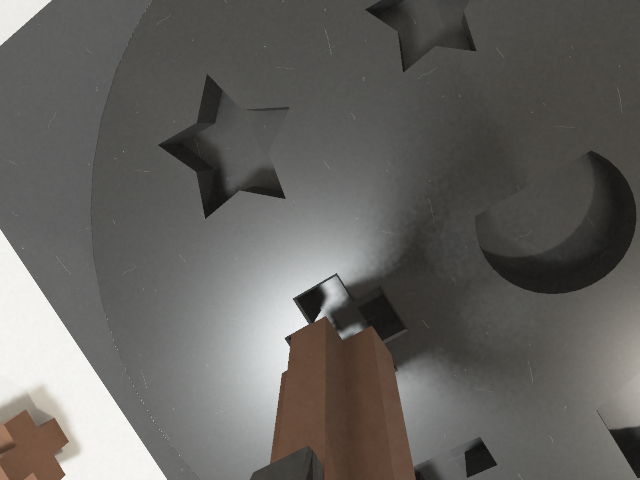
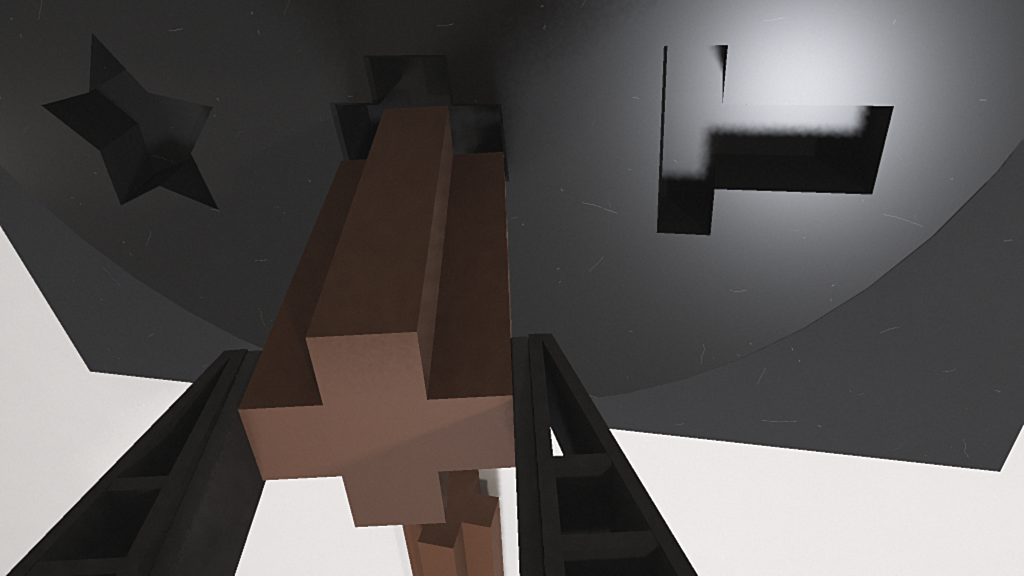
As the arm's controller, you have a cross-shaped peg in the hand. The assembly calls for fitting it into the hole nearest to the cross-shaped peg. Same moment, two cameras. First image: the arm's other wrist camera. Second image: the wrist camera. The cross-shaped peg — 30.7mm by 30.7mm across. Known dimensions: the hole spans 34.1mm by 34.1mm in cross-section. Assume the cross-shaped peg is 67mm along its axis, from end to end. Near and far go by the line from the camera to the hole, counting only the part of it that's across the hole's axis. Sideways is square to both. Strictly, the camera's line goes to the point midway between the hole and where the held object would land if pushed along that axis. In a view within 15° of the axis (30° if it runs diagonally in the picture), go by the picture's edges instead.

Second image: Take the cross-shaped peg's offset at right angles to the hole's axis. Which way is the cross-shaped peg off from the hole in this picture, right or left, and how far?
Right, 5 mm
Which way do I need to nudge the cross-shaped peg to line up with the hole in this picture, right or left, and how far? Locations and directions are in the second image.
Left, 5 mm
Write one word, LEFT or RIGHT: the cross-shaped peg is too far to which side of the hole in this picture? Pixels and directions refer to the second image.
RIGHT
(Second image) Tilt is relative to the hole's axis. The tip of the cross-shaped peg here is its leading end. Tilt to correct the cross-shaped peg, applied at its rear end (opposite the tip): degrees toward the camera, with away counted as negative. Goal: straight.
-12°
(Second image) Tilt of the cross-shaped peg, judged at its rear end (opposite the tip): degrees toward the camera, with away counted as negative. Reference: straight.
12°
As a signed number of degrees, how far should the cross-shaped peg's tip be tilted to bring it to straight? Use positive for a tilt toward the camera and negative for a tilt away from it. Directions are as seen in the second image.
+12°
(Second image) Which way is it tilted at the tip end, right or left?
left
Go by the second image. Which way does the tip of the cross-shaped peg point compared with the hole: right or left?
Left
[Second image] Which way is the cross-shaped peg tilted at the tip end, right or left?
Left
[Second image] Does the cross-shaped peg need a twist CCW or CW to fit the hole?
It needs a 2° twist CCW.
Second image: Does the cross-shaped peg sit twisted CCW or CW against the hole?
It sits twisted 2° CW.
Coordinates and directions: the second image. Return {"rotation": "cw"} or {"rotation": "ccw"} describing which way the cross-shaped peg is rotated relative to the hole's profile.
{"rotation": "cw"}
